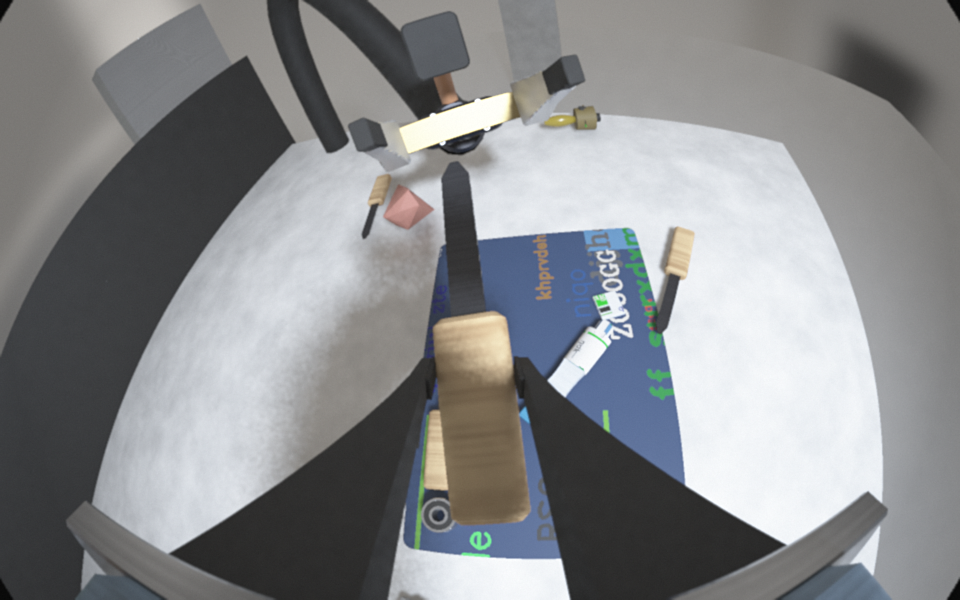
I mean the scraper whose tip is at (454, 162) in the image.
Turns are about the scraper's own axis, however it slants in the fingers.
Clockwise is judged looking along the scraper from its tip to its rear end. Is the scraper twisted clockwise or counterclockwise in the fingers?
Clockwise

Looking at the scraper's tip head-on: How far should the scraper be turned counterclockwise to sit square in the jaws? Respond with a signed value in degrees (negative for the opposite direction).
10

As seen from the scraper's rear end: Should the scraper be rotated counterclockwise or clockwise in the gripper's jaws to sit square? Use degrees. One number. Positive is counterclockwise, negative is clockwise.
-10

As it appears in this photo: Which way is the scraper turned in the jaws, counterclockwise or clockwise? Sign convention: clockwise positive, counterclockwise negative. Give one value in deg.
-10
